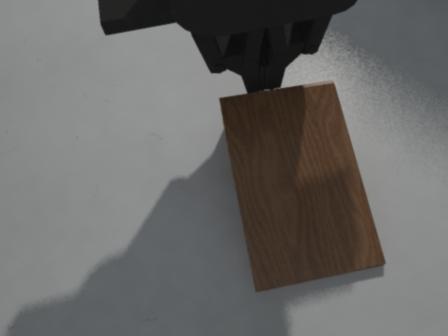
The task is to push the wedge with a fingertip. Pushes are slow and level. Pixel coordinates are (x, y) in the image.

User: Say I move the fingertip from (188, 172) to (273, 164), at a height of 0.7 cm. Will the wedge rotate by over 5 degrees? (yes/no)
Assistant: no
